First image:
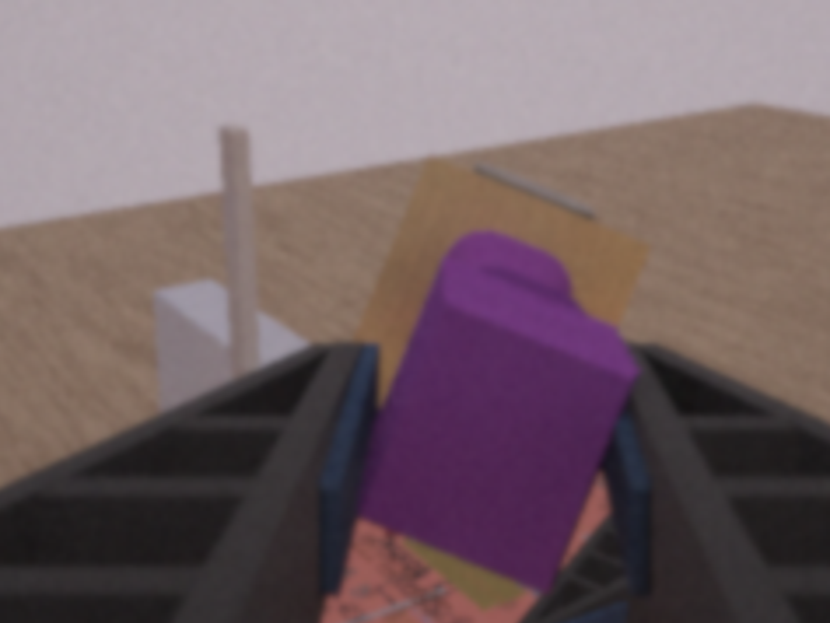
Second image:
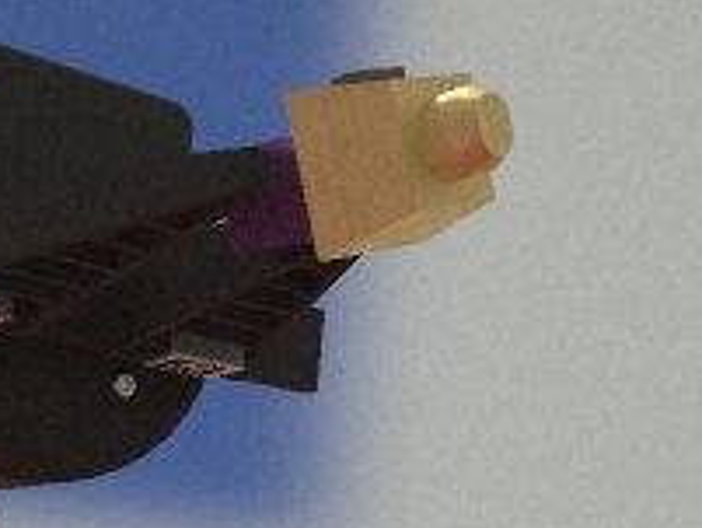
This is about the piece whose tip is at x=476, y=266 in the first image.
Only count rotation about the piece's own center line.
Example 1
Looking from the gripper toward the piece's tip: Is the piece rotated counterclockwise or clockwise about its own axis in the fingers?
clockwise
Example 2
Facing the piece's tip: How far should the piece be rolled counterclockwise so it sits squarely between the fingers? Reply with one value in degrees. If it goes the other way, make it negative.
-22
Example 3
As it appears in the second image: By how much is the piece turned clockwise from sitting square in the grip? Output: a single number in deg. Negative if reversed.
-22
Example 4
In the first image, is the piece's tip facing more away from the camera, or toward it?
away
